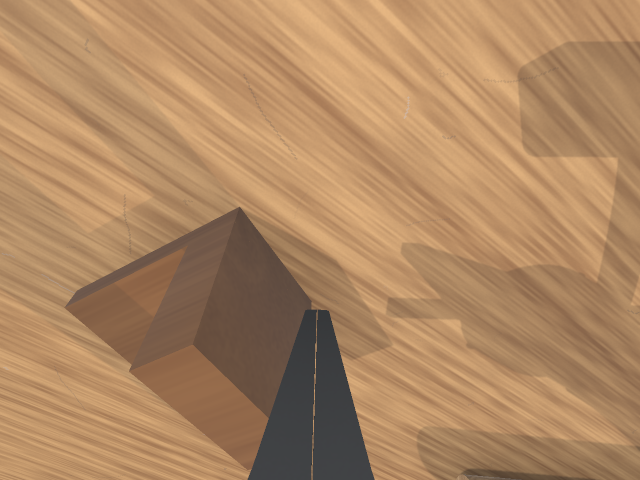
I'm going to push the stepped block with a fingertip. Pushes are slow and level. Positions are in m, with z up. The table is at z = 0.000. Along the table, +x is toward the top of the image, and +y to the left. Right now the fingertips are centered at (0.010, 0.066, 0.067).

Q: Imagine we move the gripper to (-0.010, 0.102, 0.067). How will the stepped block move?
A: It slides, and turns counterclockwise by about 10° (seen from above).

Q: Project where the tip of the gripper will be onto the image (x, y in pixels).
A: (199, 362)
